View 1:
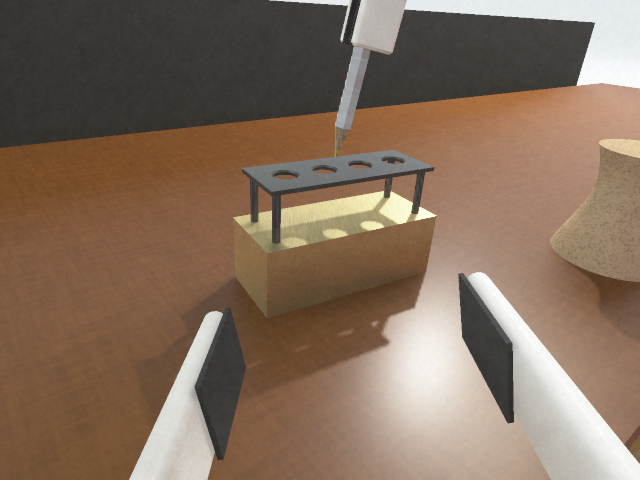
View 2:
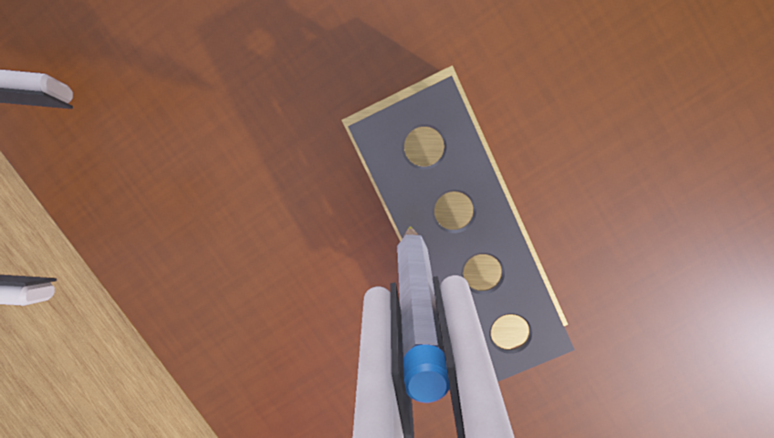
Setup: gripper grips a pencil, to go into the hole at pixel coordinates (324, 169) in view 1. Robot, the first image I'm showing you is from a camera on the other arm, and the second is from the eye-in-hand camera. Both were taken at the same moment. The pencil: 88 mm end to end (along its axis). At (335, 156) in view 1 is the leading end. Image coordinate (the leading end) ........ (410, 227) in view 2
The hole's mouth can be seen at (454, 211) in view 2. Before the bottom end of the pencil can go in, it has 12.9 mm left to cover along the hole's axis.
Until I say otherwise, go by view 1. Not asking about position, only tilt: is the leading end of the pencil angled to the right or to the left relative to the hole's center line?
Left
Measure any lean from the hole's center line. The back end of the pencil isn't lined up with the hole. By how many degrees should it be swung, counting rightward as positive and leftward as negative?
-10.0°
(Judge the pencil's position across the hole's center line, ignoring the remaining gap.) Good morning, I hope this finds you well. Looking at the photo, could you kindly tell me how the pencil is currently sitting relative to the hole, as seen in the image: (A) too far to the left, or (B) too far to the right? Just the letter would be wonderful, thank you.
B
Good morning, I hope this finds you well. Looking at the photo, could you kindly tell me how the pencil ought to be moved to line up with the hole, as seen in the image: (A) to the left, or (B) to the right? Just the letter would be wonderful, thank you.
A
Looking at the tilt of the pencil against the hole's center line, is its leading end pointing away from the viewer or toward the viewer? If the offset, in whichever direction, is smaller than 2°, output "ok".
Toward
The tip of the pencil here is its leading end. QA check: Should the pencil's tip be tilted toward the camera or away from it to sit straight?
The tip should be tilted 4.0° away from the camera.
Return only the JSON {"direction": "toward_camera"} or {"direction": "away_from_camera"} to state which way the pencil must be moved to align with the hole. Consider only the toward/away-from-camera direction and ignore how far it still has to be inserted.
{"direction": "away_from_camera"}
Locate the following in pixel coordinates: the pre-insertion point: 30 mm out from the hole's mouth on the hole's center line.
(327, 119)
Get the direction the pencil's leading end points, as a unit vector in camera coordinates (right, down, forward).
[-0.23, 0.89, 0.39]
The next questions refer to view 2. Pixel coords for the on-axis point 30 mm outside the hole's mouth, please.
(460, 226)
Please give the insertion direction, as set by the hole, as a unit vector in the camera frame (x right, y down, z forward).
[0.05, -0.18, 0.98]
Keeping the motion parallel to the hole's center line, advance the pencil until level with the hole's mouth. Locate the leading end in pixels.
(410, 221)
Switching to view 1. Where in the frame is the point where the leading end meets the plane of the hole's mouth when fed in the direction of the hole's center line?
(333, 178)
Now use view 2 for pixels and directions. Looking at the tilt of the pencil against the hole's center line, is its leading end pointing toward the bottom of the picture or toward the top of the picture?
Up
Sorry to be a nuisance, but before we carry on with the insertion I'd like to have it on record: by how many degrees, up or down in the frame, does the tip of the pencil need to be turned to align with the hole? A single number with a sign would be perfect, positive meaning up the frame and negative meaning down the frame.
-10.4°
